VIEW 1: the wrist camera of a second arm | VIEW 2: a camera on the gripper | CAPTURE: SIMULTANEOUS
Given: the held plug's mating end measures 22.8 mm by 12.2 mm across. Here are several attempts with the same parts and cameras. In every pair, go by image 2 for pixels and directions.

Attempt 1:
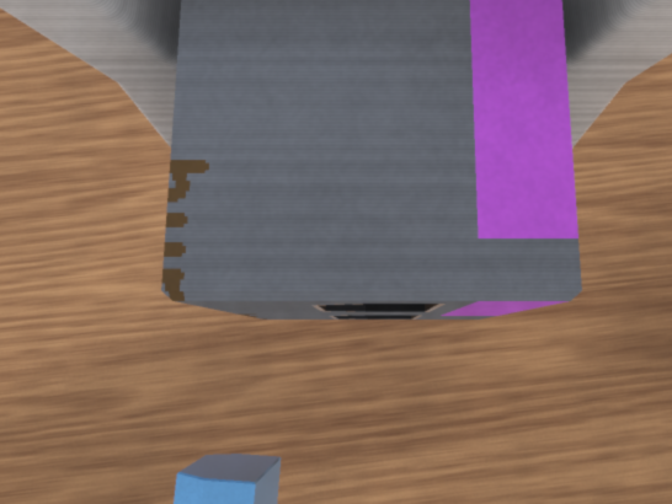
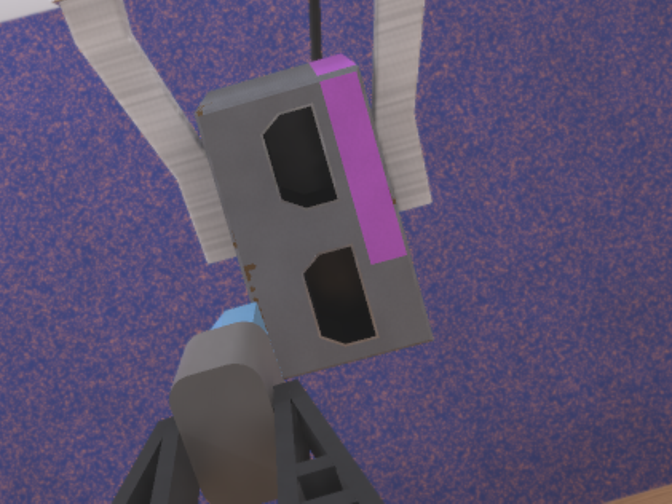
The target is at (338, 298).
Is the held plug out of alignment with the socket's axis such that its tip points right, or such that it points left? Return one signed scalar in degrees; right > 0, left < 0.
+3.2
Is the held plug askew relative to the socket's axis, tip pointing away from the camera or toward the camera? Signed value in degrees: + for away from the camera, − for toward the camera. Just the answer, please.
-1.7
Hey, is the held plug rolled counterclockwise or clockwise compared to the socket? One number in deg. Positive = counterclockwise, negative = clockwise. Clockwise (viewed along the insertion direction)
+2.5
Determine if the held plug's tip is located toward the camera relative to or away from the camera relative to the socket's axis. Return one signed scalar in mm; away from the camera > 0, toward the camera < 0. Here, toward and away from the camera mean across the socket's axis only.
+3.9
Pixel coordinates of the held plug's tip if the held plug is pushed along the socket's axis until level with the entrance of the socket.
(249, 319)
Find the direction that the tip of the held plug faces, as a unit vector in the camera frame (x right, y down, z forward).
[0.09, -0.17, 0.98]

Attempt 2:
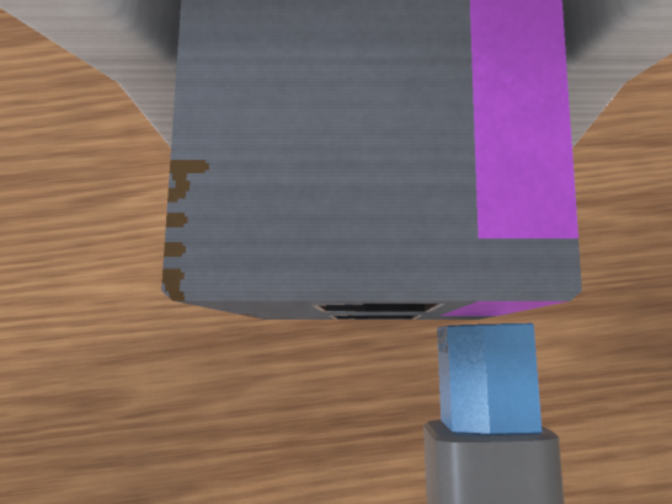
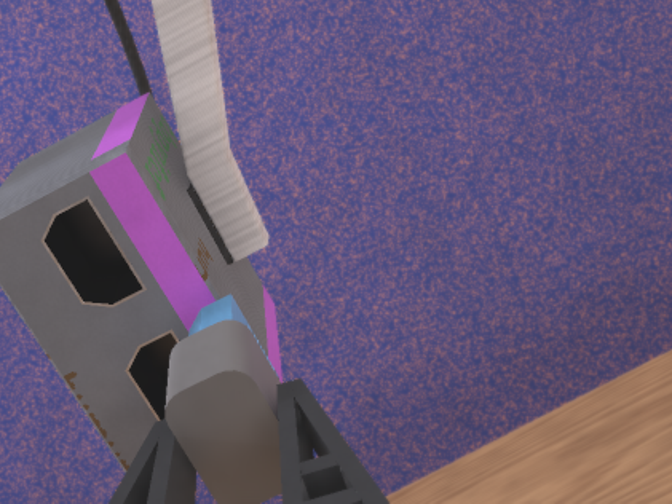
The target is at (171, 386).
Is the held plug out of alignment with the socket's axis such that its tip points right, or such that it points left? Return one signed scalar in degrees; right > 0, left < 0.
-1.2
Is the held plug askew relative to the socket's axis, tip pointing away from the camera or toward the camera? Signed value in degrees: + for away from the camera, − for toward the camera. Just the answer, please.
+0.6
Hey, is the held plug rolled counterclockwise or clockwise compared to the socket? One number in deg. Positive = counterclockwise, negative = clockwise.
-0.9
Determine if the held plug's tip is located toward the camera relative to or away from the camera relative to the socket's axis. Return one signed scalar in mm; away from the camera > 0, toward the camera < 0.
-11.4
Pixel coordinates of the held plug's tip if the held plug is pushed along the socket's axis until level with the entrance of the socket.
(230, 344)
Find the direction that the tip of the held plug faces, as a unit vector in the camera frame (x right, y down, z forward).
[-0.03, -0.25, 0.97]

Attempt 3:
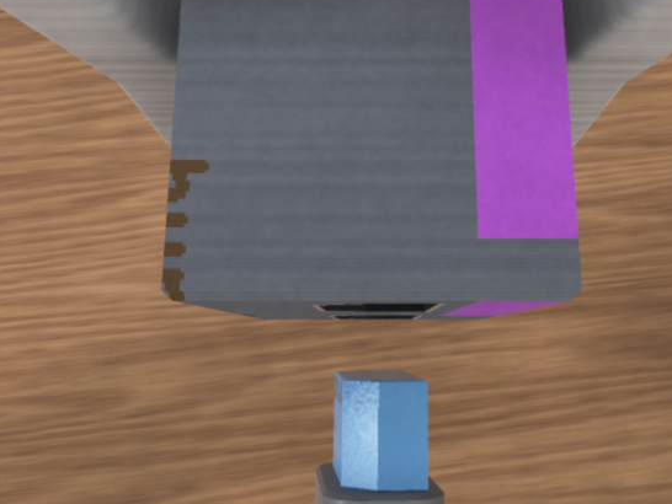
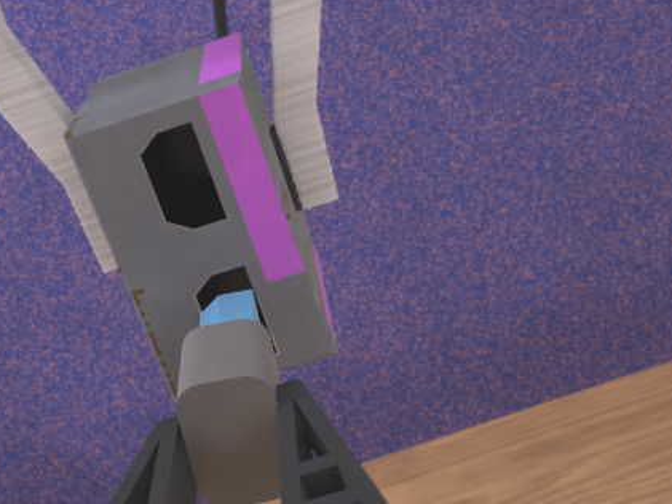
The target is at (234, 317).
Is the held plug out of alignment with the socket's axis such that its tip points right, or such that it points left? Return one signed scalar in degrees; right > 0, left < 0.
0.0
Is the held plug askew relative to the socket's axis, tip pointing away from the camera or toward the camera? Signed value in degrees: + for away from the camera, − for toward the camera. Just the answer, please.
-1.9
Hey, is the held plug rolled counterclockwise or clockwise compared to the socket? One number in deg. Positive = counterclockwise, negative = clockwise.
-7.0
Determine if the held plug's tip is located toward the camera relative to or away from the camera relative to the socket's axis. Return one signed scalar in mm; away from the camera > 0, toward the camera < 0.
+0.1
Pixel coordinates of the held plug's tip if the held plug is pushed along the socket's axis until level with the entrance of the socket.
(235, 318)
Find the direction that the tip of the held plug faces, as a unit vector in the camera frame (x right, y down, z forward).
[0.00, -0.31, 0.95]

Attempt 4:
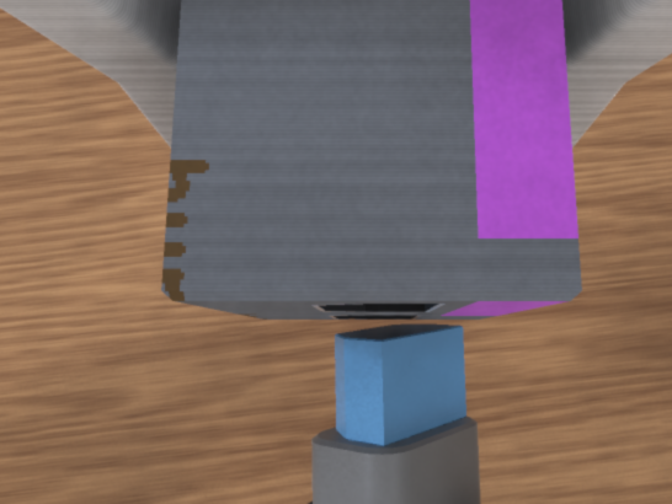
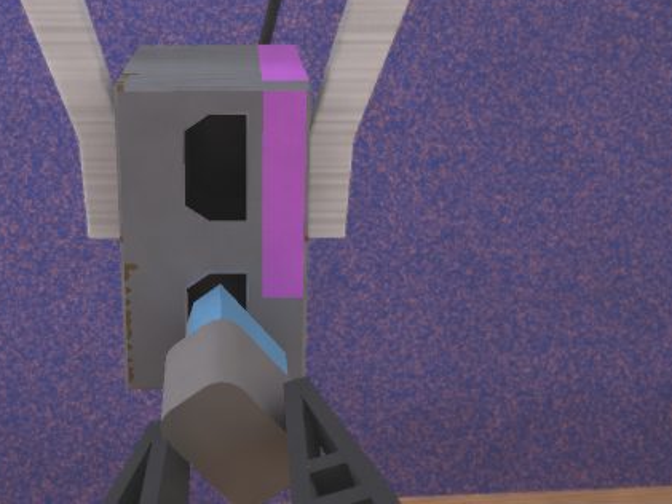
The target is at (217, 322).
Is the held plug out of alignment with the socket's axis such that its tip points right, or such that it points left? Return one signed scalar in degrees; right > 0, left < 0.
-1.6
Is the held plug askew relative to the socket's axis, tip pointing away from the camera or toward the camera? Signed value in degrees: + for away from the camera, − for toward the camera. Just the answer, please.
-6.8
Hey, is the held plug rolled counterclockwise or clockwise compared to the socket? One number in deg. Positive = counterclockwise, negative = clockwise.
+38.5
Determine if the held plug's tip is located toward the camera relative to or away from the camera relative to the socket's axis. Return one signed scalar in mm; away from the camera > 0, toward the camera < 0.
+1.4
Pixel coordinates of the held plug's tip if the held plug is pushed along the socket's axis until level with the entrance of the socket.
(231, 328)
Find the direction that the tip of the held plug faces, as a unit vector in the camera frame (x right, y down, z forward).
[-0.03, -0.36, 0.93]

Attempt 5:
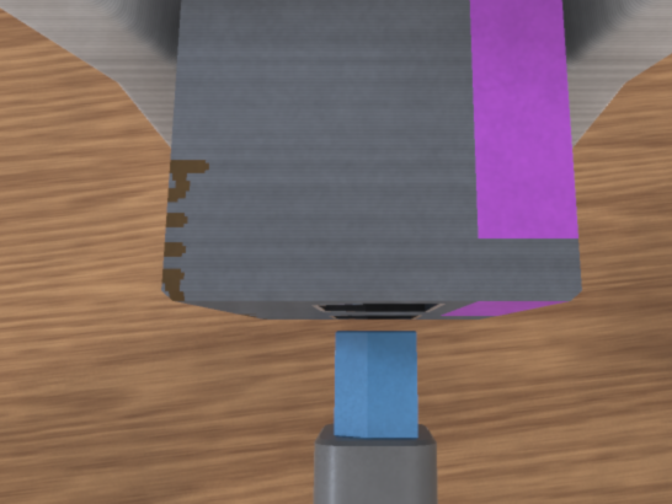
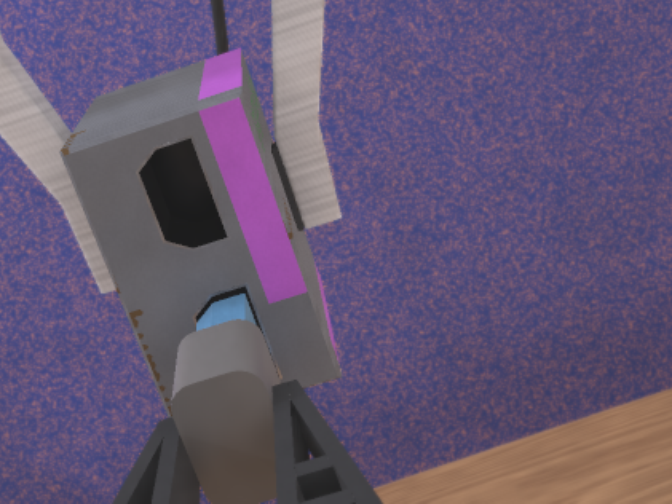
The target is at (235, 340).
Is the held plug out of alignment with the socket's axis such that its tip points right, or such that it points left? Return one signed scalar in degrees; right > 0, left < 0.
0.0
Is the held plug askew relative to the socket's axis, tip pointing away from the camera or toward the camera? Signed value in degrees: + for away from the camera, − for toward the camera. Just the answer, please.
0.0
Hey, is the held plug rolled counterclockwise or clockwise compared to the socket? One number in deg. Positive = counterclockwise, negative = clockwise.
0.0
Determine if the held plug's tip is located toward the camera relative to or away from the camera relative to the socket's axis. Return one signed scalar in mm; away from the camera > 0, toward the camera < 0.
0.0
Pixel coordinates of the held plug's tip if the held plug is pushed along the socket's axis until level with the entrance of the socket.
(235, 340)
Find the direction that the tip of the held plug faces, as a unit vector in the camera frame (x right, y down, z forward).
[0.00, -0.26, 0.97]
